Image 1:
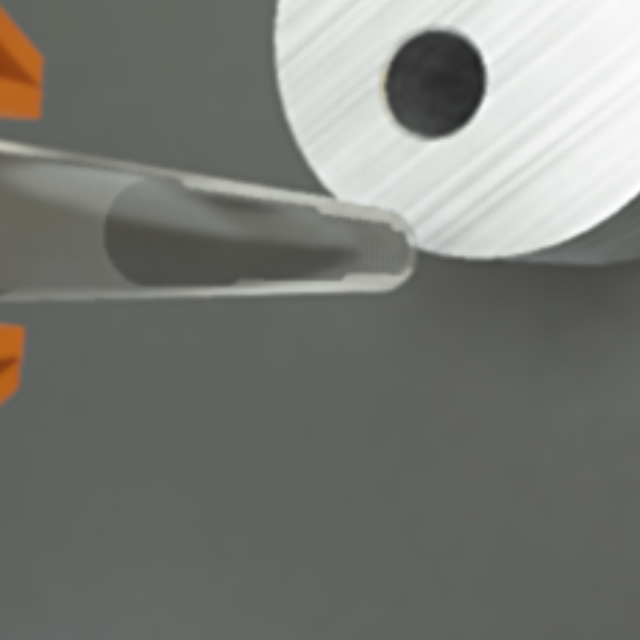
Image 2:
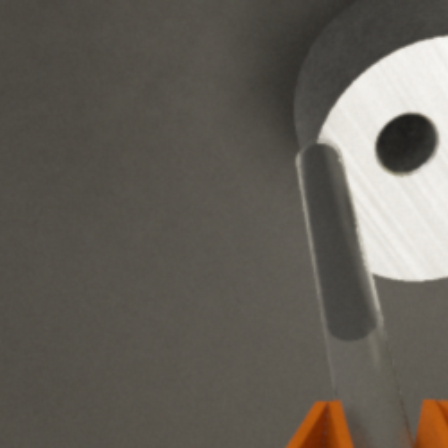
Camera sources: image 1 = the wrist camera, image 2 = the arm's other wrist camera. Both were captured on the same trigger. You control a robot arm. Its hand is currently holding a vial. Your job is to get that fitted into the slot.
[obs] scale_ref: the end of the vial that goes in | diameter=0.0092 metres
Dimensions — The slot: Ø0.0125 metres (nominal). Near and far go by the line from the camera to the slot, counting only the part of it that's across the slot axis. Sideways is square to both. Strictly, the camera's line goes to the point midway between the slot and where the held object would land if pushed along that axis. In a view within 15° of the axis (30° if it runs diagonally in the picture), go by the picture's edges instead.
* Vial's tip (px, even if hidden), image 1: (379, 249)
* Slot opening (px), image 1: (431, 82)
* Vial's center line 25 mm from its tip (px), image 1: (293, 242)
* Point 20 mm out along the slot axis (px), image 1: (356, 54)
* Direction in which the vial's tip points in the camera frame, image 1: [0.32, 0.04, 0.94]
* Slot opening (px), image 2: (406, 145)
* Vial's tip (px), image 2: (318, 157)
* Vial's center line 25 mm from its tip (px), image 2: (332, 226)
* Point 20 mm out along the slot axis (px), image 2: (426, 184)
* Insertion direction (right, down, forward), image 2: [-0.01, -0.64, 0.77]
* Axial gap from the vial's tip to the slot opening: 0.89 cm
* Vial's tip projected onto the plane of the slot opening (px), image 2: (314, 141)
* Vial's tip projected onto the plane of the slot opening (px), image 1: (412, 251)
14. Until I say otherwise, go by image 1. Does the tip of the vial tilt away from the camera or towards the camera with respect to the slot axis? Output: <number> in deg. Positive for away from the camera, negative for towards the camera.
6
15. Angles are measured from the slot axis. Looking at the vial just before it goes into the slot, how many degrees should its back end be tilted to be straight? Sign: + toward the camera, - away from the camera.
-6°
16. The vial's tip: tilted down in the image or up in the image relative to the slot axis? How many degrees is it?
1° down
